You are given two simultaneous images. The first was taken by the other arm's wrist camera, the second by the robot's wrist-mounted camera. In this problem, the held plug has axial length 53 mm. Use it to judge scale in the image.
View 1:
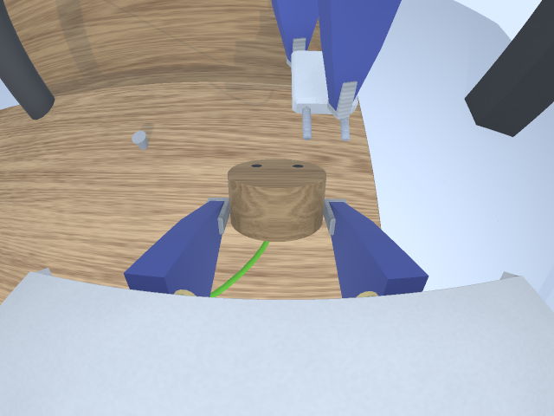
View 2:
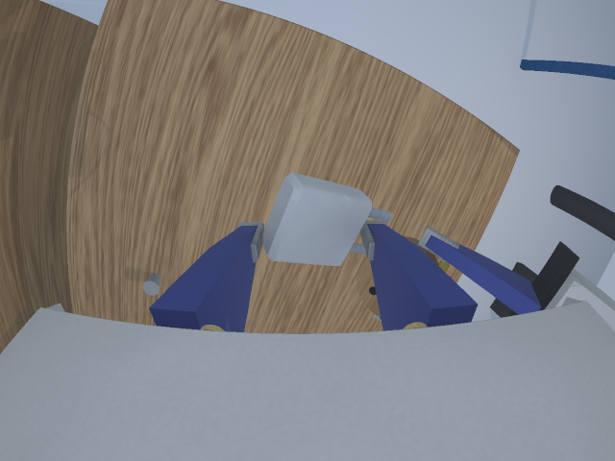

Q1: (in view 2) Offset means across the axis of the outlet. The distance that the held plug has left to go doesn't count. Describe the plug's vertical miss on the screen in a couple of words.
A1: Too far up
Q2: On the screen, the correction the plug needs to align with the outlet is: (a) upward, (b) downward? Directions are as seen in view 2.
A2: (b) downward
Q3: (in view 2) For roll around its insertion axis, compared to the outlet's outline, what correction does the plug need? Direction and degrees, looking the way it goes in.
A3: Counterclockwise 3°
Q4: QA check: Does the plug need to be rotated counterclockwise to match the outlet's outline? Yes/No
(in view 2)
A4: Yes
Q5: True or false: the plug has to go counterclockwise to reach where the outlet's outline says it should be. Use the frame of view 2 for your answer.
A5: True.
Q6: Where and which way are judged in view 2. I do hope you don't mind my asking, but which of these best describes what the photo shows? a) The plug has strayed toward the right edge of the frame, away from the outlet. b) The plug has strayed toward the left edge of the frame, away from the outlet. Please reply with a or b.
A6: a
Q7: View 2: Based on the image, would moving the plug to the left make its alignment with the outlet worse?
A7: No
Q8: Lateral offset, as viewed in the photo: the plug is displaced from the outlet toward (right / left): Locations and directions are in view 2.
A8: Right
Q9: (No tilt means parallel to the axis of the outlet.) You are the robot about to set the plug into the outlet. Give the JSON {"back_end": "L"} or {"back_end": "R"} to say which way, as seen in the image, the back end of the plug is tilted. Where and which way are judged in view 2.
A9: {"back_end": "L"}
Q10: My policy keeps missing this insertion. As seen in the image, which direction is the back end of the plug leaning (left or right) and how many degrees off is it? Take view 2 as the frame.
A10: Left, 30 degrees
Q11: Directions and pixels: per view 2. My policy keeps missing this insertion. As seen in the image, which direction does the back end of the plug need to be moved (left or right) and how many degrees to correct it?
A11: Right, 30 degrees
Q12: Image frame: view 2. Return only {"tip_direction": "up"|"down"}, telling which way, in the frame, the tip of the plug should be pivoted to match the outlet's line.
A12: {"tip_direction": "up"}
